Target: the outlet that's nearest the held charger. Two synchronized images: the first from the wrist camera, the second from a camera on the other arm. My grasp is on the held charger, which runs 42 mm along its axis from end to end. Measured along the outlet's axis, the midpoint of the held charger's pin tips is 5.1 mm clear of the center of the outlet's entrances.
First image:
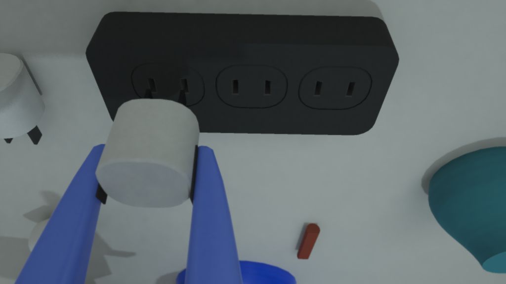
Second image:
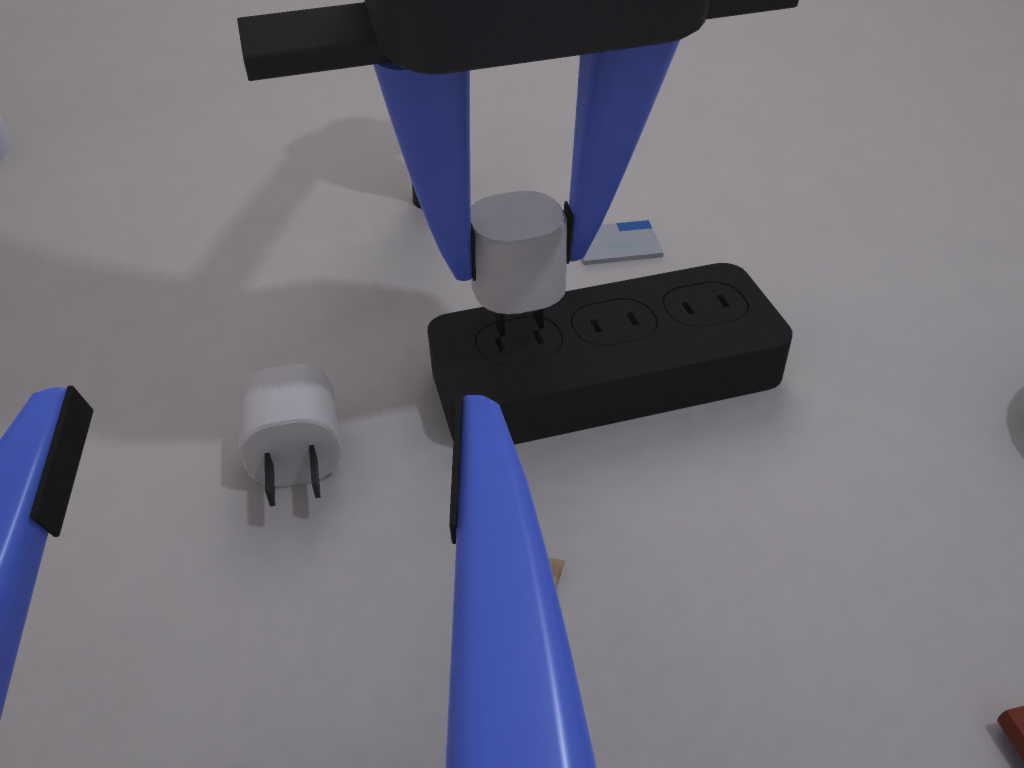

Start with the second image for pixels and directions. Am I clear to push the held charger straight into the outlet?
Yes. It's lined up and straight, so guide it straight in.
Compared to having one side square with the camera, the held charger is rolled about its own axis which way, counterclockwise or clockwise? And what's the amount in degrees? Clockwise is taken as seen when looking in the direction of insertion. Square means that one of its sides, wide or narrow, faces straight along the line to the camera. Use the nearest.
counterclockwise, 14°
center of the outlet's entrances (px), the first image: [168, 86]
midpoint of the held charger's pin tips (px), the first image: [167, 95]
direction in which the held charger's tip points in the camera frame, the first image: [0.01, -0.76, 0.64]
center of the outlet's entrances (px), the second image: [519, 339]
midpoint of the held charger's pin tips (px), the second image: [519, 327]
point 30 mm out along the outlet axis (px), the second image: [517, 262]
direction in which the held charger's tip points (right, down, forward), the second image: [0.03, 0.73, 0.68]
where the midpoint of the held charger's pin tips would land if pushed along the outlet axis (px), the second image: [519, 339]
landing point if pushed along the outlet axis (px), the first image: [169, 86]
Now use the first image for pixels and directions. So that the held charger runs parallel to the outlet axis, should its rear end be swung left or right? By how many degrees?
0°
